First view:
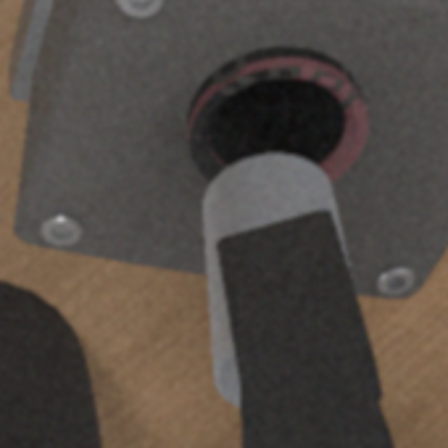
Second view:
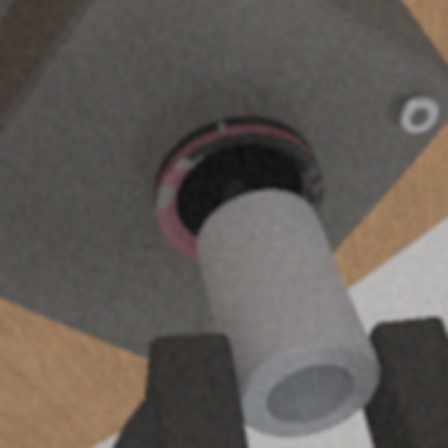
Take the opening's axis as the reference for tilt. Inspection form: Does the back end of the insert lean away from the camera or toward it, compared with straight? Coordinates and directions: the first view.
The back end leans 3° toward the camera.

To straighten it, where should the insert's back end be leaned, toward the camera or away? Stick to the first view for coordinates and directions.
It should be leaned away from the camera.

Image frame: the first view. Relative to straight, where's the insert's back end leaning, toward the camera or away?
It's leaning toward the camera.

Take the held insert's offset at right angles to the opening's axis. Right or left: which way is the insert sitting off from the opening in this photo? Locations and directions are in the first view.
left

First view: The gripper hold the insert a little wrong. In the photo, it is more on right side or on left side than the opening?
Left side
